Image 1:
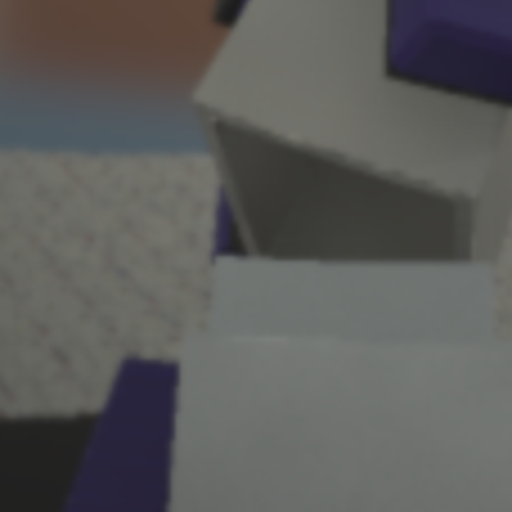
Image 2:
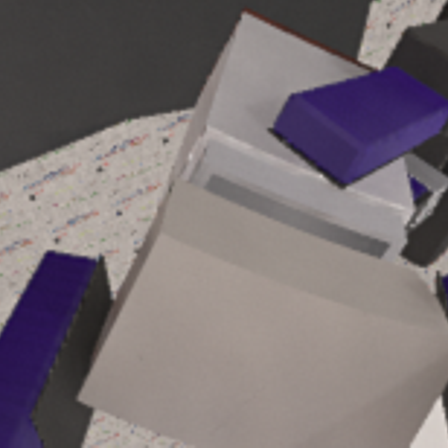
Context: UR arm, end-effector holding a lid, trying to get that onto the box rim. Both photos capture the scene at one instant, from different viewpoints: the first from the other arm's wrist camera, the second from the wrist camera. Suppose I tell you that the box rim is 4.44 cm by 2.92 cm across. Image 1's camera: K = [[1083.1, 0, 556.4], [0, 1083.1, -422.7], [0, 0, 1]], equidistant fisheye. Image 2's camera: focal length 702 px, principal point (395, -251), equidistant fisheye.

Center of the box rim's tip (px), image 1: (367, 326)
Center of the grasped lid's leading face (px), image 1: (344, 238)
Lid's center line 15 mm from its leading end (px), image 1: (384, 148)
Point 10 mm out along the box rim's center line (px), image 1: (368, 255)
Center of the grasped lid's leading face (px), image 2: (261, 300)
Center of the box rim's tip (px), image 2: (276, 253)
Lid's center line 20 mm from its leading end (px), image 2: (268, 345)
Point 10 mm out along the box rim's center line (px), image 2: (274, 283)
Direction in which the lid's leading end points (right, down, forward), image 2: [-0.23, 0.34, 0.91]
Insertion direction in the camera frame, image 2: [-0.10, 0.04, 0.99]
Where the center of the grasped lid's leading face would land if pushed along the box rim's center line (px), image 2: (265, 261)
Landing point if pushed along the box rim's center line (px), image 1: (342, 328)

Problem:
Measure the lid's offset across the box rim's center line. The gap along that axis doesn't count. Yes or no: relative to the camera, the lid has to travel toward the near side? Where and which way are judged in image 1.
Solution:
Yes

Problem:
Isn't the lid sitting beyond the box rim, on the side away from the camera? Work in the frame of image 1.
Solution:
Yes

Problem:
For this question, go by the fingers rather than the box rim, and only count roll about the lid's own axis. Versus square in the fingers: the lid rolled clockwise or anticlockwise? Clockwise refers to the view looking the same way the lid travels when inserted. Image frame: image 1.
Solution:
Clockwise

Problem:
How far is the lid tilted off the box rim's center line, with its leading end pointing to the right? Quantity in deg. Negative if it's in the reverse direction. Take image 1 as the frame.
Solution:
-20
